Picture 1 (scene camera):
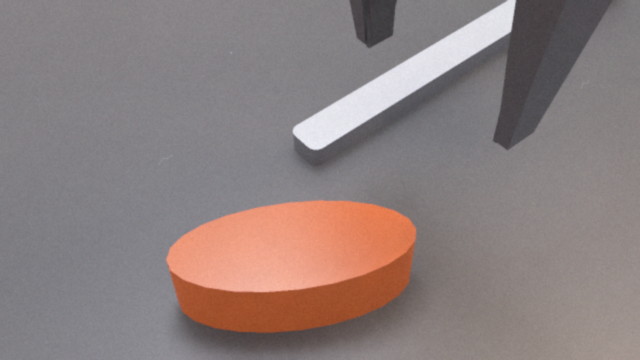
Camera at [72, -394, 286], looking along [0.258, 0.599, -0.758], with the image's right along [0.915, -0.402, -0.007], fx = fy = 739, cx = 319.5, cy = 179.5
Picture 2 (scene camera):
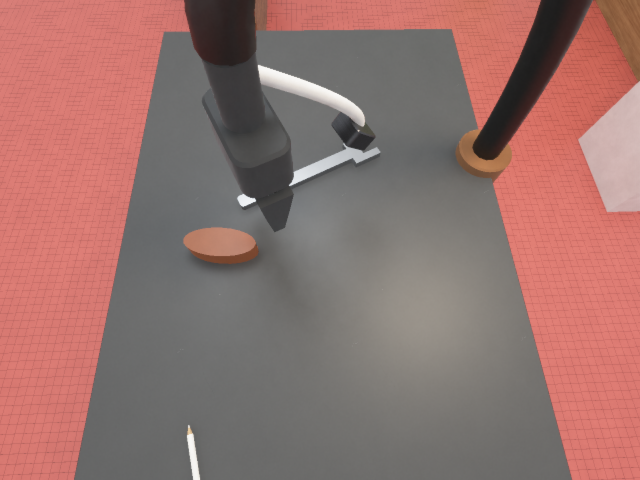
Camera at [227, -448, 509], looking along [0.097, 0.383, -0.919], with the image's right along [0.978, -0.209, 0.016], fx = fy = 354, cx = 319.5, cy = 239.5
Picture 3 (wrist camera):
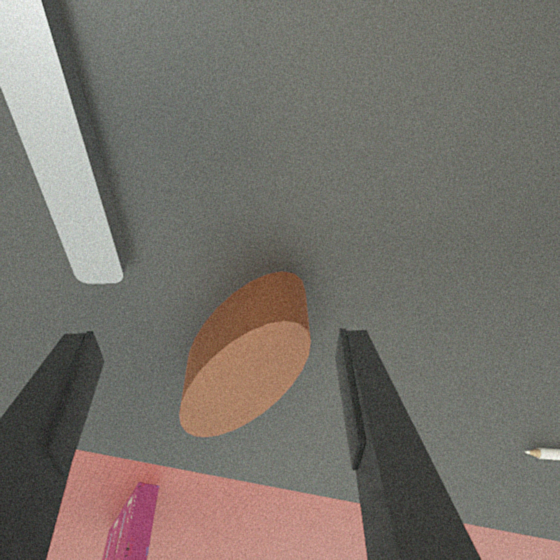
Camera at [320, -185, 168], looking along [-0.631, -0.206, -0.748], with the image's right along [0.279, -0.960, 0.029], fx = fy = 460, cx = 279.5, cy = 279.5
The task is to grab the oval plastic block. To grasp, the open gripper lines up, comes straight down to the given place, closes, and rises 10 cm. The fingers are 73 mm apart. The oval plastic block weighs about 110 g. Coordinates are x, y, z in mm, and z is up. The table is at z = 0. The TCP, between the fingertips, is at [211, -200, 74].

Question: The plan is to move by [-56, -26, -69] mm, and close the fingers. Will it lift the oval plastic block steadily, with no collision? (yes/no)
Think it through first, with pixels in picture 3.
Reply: Open fingertips: [185, 319] and [328, 317]
Their height above the table: 5 mm
Way in: clear.
The fingers overlap it by 27 mm from their tips.
Width at the pads: 49 mm
Once gripped, the pads press on it about 10° from head-on.
Weight: about 110 g
Center of mass: [240, 360], 22 mm horizontally from the middle of where it's gripped
The pads can hold that.
Answer: yes

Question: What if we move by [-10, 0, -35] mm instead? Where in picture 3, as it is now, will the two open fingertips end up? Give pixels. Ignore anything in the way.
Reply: [123, 291] and [316, 290]

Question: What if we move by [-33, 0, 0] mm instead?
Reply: [96, 405] and [304, 401]

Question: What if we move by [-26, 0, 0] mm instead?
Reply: [97, 393] and [310, 390]

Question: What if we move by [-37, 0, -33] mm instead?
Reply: [118, 341] and [295, 339]

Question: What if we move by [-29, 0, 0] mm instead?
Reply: [96, 399] and [307, 396]

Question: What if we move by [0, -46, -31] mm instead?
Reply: [248, 301] and [439, 300]
